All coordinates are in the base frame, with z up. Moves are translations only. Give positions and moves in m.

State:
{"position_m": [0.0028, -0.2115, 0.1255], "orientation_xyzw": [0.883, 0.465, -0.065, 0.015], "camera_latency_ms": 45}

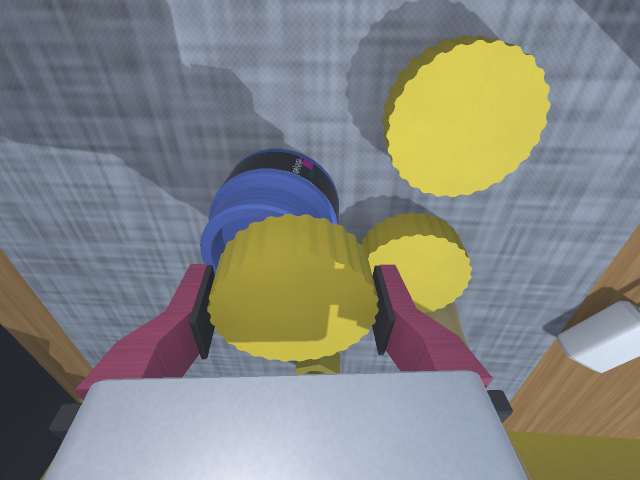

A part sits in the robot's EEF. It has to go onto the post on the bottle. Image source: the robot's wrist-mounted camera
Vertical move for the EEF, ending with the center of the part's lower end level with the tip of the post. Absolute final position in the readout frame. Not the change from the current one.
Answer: [0.0028, -0.2115, 0.1186]

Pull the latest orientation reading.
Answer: [0.883, 0.465, -0.065, 0.015]

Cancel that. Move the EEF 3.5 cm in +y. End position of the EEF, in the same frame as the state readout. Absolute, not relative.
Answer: [0.0028, -0.1765, 0.1255]
